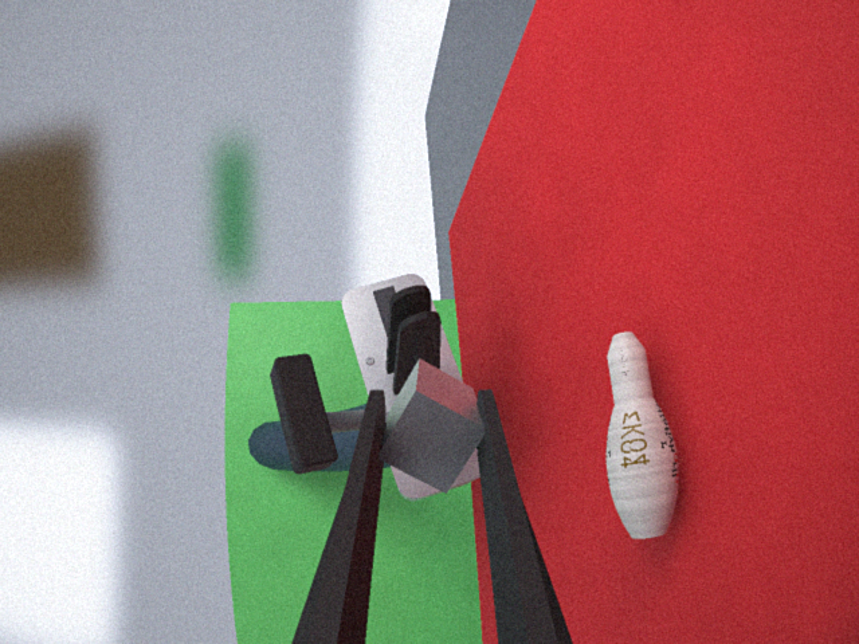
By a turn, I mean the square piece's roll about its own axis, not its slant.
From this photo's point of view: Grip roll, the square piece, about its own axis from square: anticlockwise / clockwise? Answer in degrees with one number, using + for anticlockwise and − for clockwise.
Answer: -30
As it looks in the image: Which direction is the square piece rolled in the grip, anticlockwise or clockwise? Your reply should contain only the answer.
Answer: clockwise
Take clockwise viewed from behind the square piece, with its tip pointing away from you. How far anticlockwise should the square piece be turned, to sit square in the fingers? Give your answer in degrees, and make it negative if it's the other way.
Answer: 30
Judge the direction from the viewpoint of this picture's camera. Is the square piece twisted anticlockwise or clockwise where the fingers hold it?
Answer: clockwise
